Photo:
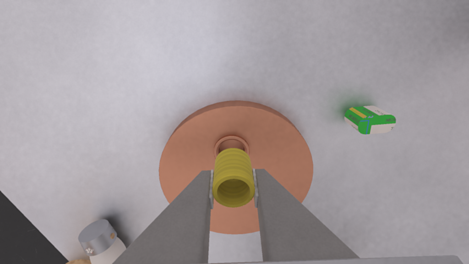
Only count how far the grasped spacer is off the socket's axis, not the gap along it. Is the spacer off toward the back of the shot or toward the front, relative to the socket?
Toward the front
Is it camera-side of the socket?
Yes.
